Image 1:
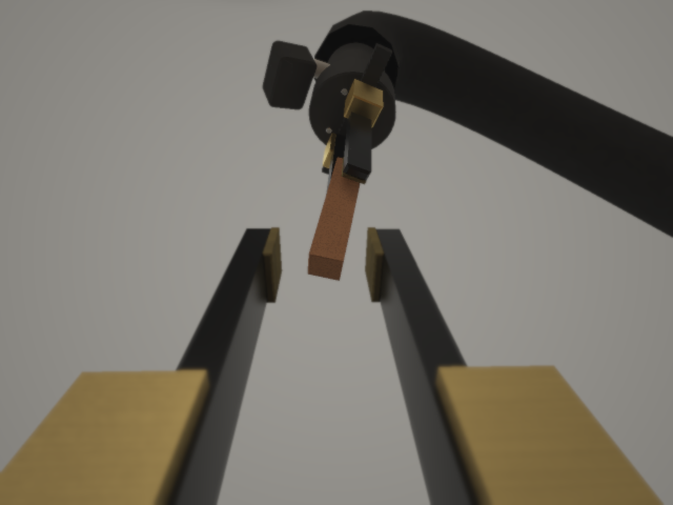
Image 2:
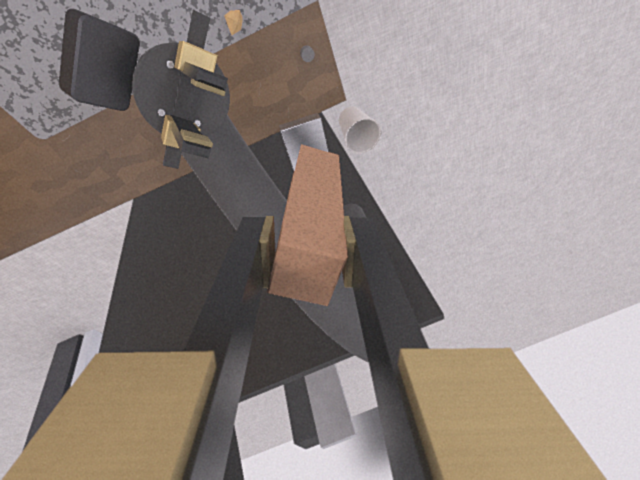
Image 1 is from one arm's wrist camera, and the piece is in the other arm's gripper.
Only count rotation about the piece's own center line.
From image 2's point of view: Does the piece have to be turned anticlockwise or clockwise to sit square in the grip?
anticlockwise
